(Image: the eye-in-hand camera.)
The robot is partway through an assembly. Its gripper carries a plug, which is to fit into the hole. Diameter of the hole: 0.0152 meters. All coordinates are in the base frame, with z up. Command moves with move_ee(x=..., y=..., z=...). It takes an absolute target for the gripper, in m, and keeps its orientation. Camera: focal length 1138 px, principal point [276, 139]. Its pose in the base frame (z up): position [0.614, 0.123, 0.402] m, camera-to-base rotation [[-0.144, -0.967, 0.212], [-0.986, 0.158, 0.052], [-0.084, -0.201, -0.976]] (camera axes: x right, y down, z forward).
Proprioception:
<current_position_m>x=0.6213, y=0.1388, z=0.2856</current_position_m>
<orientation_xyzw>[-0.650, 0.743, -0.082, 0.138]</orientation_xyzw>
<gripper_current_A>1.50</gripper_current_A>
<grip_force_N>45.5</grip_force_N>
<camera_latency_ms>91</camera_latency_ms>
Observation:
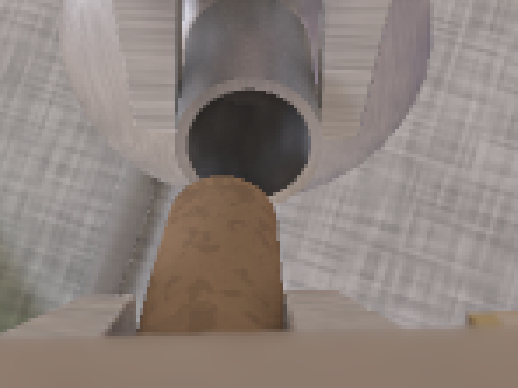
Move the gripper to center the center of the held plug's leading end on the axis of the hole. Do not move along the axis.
move_ee(x=0.6250, y=0.1348, z=0.2887)
